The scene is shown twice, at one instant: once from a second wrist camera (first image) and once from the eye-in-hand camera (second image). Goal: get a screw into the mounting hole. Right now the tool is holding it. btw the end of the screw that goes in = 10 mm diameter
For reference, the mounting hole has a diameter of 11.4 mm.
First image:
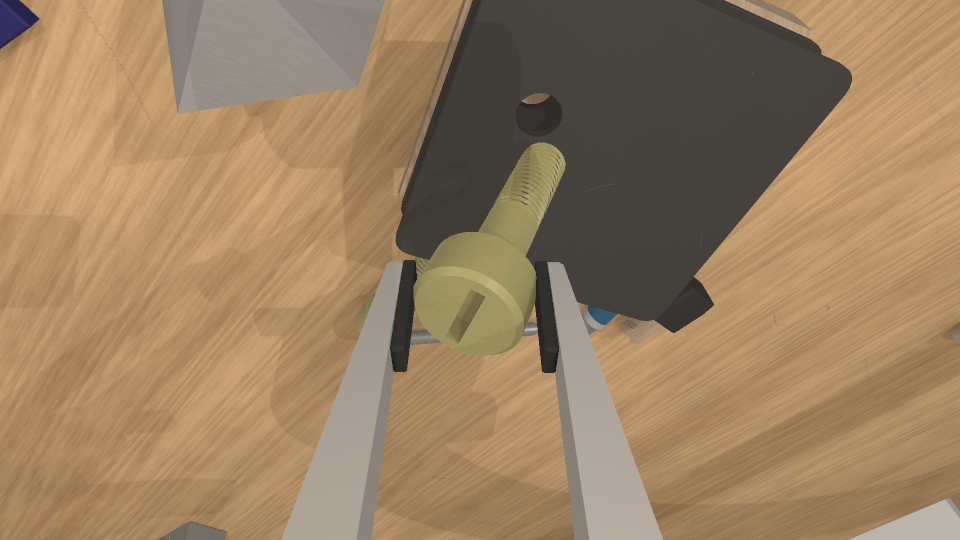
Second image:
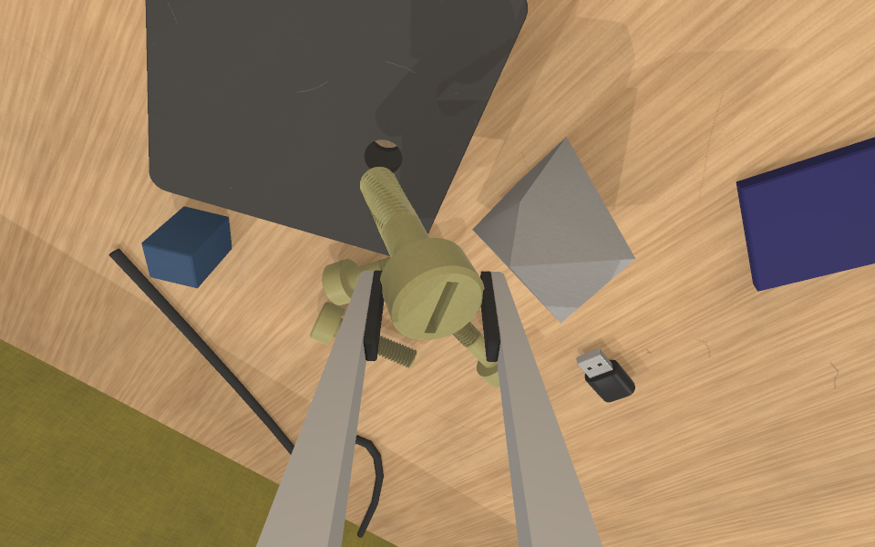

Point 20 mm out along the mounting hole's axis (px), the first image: (546, 157)
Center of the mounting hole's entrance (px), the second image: (383, 157)
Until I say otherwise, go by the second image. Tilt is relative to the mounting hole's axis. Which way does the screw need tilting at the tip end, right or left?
Right
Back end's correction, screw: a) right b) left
b
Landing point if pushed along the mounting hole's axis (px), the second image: (383, 151)
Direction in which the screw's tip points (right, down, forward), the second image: [-0.33, -0.61, 0.72]
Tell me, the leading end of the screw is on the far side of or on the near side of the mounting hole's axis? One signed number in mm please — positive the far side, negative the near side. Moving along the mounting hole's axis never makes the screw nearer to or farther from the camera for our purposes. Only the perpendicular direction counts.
-2
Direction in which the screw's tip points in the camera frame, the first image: [0.33, -0.61, 0.72]
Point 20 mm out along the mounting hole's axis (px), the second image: (376, 192)
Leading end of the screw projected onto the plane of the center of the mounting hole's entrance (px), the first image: (537, 122)
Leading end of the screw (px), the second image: (377, 182)
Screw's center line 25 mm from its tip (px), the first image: (511, 225)
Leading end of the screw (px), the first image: (543, 161)
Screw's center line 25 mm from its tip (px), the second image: (403, 234)
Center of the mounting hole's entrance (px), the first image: (538, 115)
